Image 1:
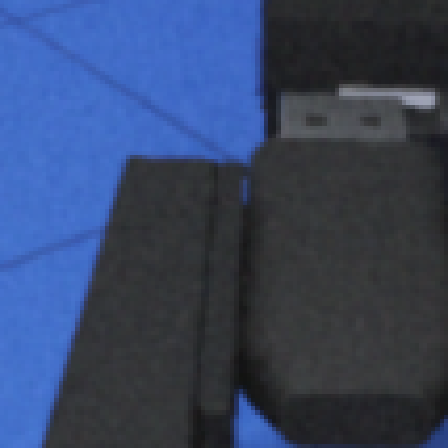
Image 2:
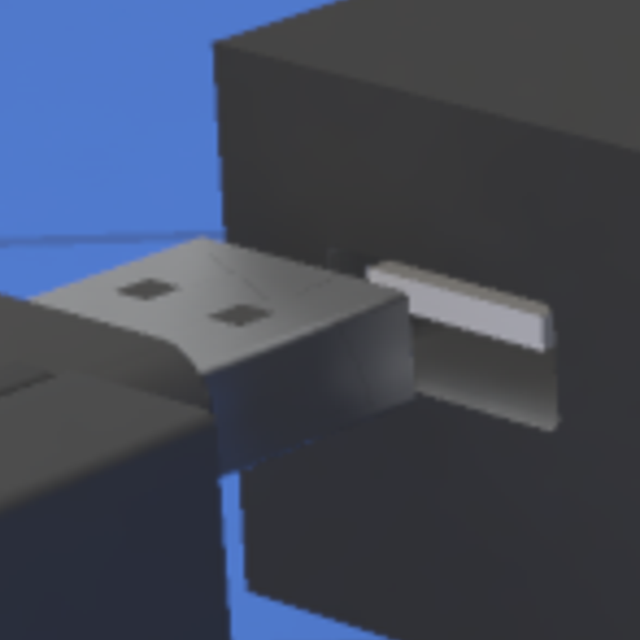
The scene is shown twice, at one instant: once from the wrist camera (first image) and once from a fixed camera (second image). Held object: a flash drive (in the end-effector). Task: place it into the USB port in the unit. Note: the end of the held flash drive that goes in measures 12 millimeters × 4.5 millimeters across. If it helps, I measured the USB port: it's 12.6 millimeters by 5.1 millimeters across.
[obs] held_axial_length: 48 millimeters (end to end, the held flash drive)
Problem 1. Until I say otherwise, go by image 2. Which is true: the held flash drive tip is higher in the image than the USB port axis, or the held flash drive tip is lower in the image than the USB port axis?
higher

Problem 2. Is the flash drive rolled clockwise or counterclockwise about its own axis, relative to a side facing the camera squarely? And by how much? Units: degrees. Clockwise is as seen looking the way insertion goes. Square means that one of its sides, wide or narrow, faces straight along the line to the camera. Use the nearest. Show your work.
Across its tip, its midline runs from (305, 261) to (313, 373)
Square to the camera, that would run from (289, 262) to (329, 372)
So it's rolled about 24° clockwise
Answer: clockwise, 24°

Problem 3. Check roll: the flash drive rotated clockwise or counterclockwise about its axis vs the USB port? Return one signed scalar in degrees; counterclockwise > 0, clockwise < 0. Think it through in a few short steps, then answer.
Across its tip, its midline runs from (305, 261) to (313, 373)
Matched to the USB port, that would run from (306, 261) to (312, 372)
So it's rolled about 1° counterclockwise
Answer: 1

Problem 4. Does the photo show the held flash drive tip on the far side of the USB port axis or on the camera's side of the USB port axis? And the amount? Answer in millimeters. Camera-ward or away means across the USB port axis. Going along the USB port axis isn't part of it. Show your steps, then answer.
Image 2: tip at (309, 317), USB port at (441, 337)
Image 1: tip at (340, 114), USB port at (387, 110)
Let g be the gap along the axis, d the offset away from image 2's camera, and s the offset downward in image 2
s ≈ -2.5 mm
In image 2 it looks 4.4 mm out along the axis: 0.77 g + 0.64 d = 4.4
In image 1 it looks -4.6 mm across the axis (right is positive): -0.96 d + 0.27 s = -4.6
Solving: g = 2.3 mm, d = 4.1 mm
Answer: far side, 4.1 mm
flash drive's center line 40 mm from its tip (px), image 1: (353, 354)
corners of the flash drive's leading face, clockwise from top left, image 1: (280, 92), (403, 96), (400, 136), (279, 132)
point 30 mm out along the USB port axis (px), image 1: (404, 274)
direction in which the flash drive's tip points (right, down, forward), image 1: [-0.03, -0.42, 0.91]
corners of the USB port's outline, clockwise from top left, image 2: (325, 243), (552, 306), (559, 433), (333, 366)
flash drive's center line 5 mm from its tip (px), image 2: (211, 353)
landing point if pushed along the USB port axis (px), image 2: (356, 299)
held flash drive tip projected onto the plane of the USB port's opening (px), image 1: (340, 103)
